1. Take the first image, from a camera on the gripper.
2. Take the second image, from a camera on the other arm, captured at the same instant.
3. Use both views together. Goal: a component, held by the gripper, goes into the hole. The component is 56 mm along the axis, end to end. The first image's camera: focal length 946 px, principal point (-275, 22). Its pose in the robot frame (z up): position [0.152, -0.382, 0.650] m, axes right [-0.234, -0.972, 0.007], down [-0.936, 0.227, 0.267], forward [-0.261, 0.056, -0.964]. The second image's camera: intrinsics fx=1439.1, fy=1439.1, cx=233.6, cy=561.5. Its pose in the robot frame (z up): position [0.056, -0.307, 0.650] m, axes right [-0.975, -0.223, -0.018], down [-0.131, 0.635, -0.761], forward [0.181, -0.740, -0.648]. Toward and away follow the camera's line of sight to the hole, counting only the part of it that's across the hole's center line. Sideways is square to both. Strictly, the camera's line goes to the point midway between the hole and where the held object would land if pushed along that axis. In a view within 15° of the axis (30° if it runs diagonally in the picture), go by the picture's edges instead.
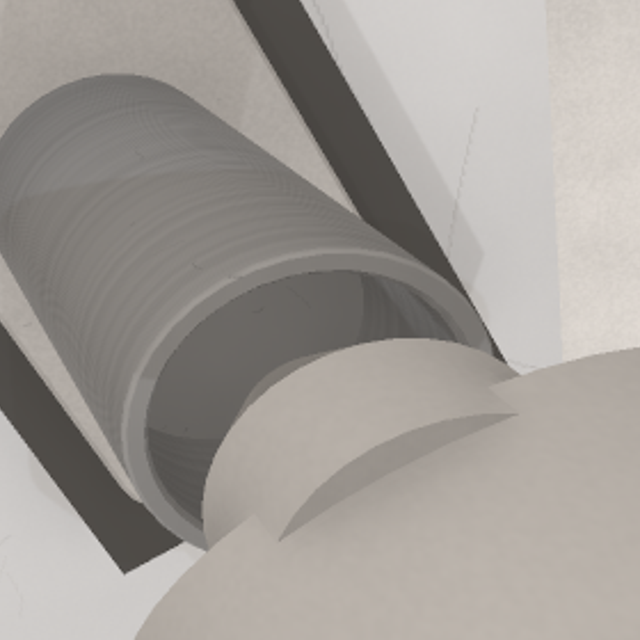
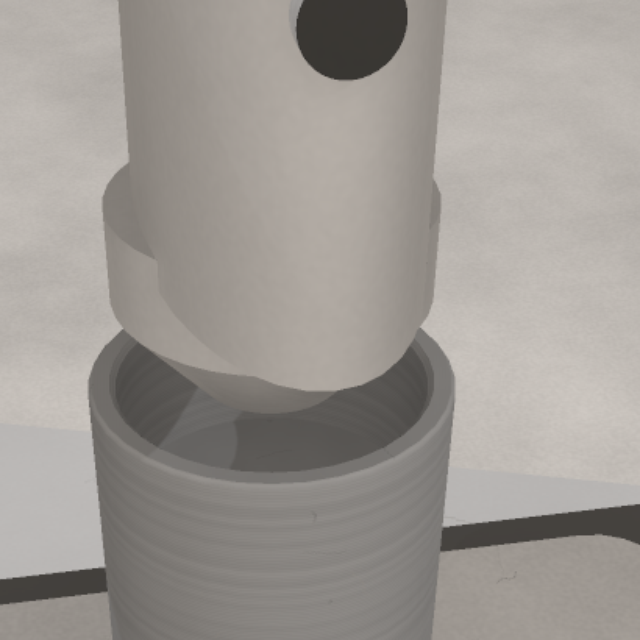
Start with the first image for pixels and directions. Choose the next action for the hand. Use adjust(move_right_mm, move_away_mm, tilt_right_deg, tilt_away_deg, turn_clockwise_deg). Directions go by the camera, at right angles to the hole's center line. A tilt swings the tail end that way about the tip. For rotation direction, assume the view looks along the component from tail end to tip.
adjust(-0.1, 0.0, 0, 0, 0)
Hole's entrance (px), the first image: (309, 417)
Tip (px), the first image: (312, 417)
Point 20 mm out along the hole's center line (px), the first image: (470, 595)
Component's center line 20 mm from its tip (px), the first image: (473, 597)
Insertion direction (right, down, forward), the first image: [-0.01, -0.27, 0.96]
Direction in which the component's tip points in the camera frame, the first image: [-0.01, -0.27, 0.96]
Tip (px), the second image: (271, 372)
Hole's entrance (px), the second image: (271, 375)
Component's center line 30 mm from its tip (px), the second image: (271, 68)
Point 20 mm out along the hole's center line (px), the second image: (270, 182)
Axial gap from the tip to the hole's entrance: 0.2 mm
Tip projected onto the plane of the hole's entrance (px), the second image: (271, 374)
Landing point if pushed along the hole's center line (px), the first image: (311, 416)
